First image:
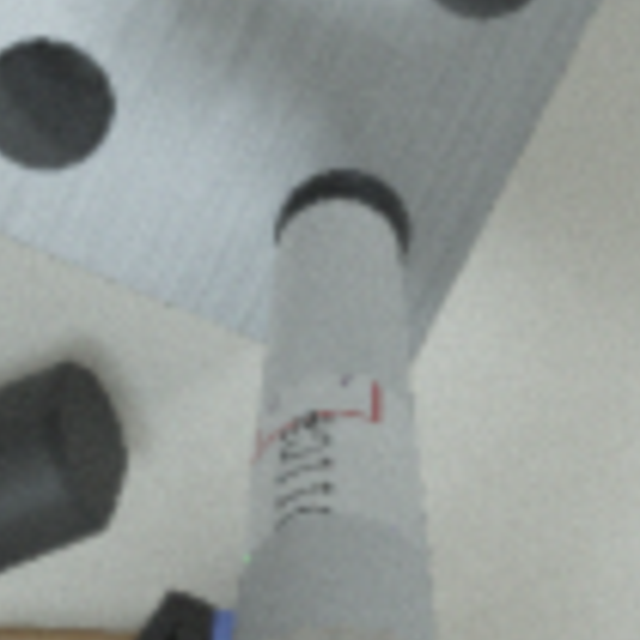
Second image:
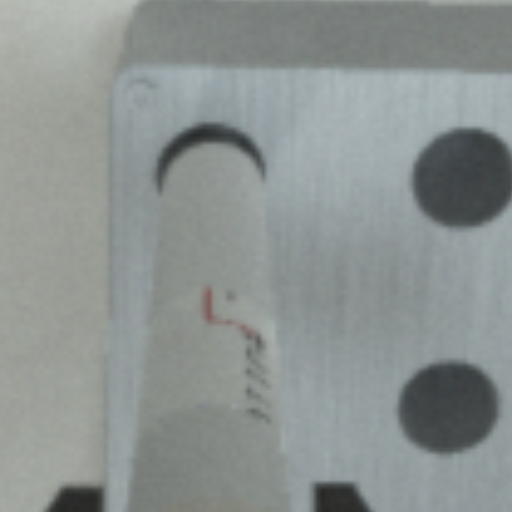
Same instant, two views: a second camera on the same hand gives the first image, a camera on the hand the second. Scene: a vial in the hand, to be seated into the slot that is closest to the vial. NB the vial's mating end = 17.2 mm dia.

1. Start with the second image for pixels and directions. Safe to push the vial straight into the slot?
Yes. It's lined up and straight, so guide it straight in.
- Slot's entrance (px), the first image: (342,233)
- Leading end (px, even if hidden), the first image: (337,256)
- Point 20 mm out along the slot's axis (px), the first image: (343,287)
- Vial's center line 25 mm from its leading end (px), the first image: (337,331)
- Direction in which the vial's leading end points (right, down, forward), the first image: [-0.06, -0.21, 0.98]
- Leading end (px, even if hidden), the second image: (213,187)
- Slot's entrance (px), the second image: (210,175)
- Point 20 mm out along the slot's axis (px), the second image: (210,222)
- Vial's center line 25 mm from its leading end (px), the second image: (212,251)
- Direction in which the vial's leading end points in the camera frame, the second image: [-0.06, -0.20, 0.98]
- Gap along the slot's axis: 7.5 mm
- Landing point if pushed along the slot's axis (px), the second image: (213,171)
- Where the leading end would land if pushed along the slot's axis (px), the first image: (337,236)
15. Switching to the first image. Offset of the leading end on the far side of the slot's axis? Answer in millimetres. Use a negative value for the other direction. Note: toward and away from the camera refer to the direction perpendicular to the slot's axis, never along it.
0.5
